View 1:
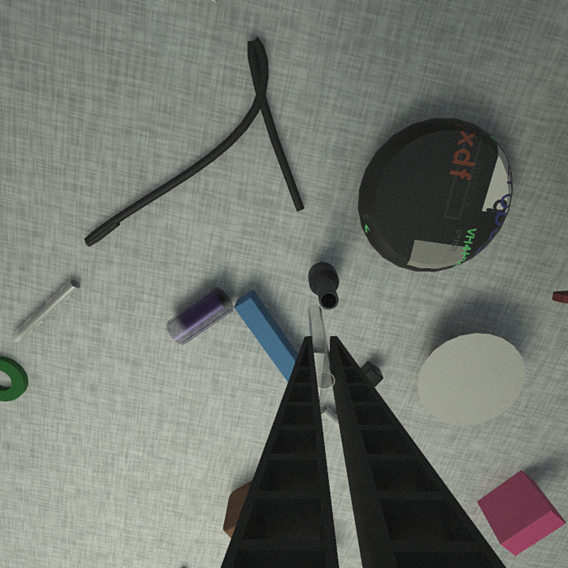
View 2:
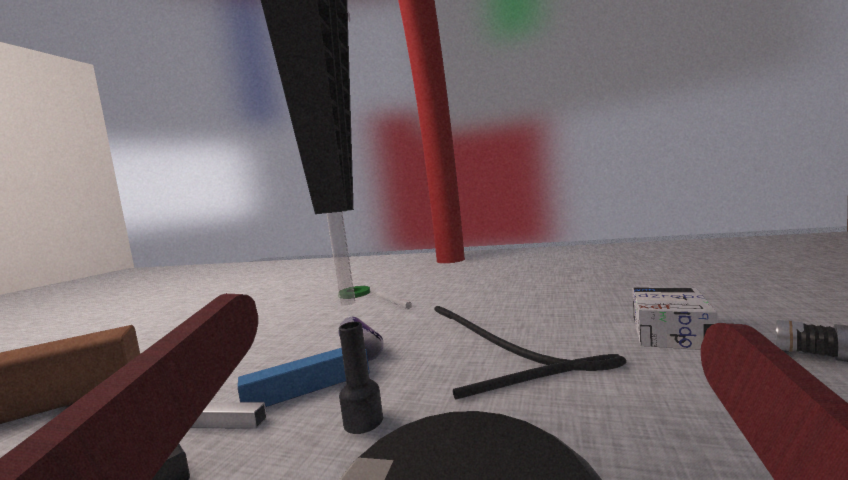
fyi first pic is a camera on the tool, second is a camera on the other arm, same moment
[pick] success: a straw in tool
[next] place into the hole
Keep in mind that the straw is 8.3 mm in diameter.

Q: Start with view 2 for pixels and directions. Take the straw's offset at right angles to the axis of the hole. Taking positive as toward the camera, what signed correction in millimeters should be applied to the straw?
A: +10 mm
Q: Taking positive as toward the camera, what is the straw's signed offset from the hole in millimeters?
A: -10 mm
